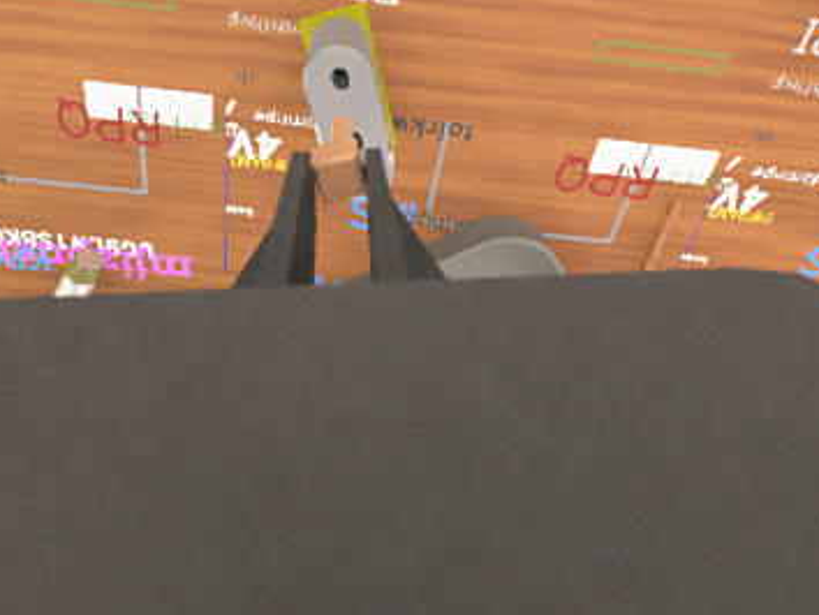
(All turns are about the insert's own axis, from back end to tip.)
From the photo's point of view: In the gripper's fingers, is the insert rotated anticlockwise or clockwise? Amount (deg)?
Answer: anticlockwise, 11°
